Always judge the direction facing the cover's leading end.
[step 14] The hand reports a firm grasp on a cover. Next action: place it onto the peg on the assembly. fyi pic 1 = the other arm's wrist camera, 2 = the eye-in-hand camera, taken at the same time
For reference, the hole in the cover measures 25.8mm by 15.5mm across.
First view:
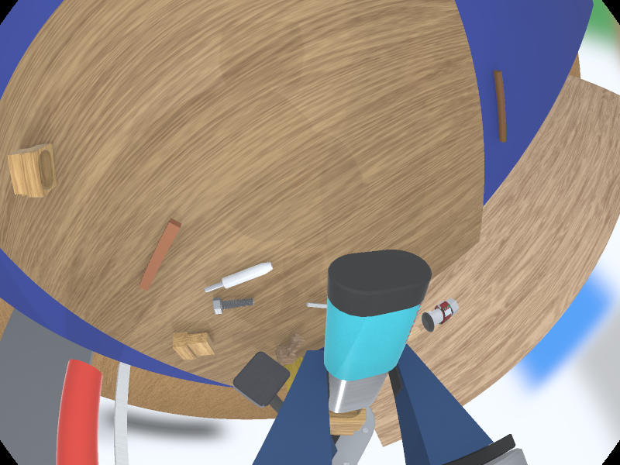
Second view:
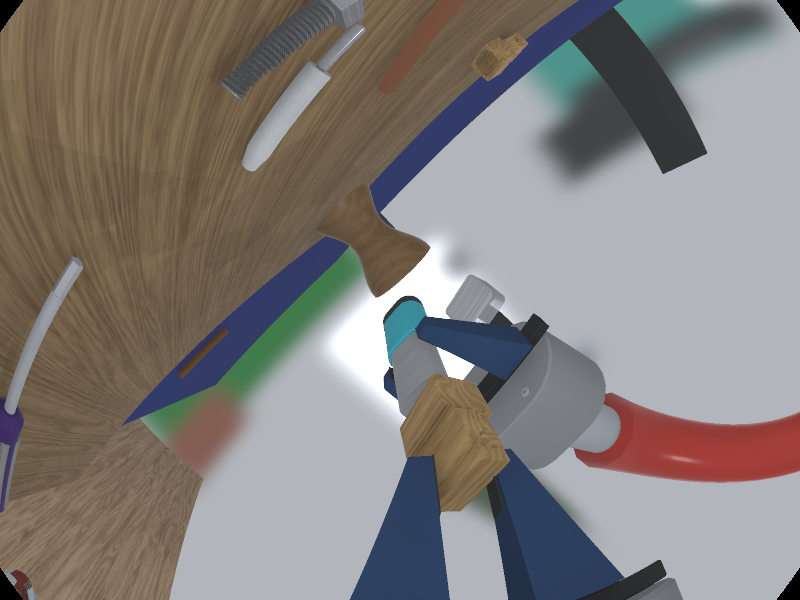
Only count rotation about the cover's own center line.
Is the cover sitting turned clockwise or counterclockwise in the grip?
Counterclockwise
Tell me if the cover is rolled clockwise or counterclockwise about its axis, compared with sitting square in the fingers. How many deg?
24° counterclockwise
